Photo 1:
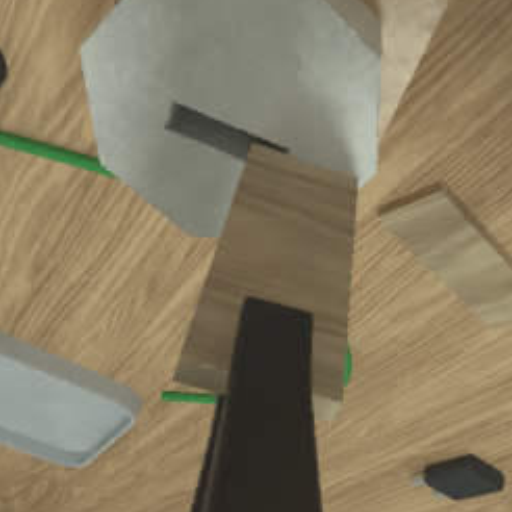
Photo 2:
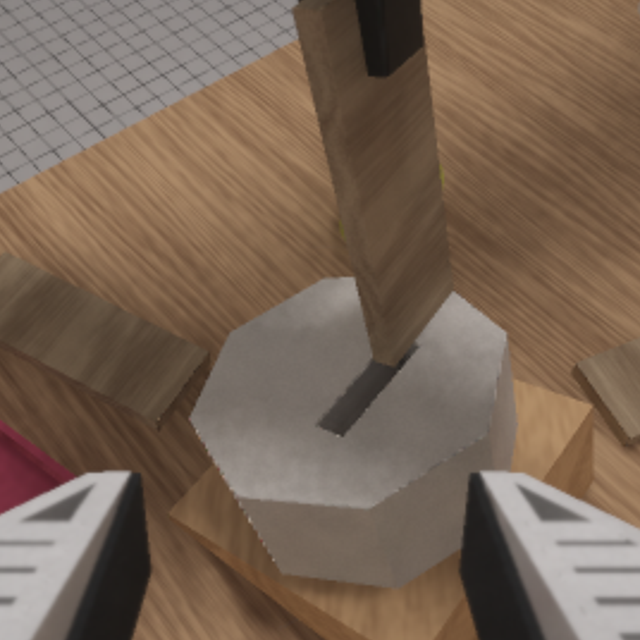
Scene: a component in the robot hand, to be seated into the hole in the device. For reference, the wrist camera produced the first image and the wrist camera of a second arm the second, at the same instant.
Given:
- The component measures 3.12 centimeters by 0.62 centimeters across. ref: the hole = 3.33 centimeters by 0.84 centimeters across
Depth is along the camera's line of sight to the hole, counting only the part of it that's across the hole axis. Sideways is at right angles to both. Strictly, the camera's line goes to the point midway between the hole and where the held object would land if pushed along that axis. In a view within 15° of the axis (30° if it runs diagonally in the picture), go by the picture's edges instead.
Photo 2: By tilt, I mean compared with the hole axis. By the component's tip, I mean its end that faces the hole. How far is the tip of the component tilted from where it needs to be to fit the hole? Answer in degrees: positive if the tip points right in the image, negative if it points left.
-2°
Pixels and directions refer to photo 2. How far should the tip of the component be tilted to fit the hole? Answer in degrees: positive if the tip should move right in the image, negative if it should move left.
+2°
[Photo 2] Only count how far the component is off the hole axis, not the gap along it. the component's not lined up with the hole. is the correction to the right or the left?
to the left
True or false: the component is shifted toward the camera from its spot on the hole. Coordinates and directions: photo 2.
False
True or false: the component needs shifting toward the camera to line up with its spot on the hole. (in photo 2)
True
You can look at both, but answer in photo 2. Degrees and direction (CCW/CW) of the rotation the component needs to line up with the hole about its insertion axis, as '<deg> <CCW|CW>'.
4 CW
